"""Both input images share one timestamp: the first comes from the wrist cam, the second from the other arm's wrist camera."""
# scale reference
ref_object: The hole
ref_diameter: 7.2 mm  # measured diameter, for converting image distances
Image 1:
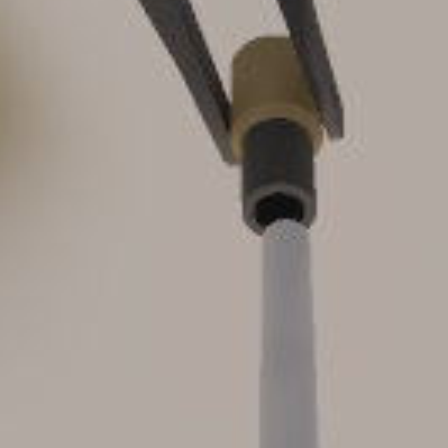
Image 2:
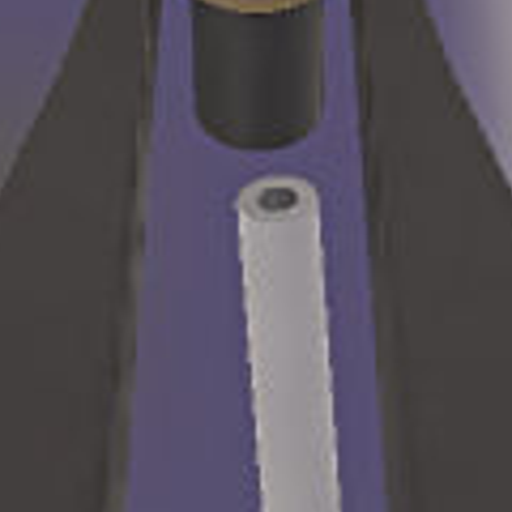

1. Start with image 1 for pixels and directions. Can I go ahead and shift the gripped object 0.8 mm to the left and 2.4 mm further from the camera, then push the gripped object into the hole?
No. Swing the gripped object's rear end 15 deg further from the camera, pivoting on its tip. Then make that move, and guide it straight in.
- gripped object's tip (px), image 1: (286, 241)
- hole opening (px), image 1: (279, 212)
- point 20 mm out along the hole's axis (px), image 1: (283, 316)
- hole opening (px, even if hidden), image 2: (258, 103)
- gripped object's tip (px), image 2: (277, 199)
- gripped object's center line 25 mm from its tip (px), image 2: (297, 461)
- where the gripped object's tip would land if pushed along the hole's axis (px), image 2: (276, 122)
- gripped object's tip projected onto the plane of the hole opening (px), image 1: (284, 198)
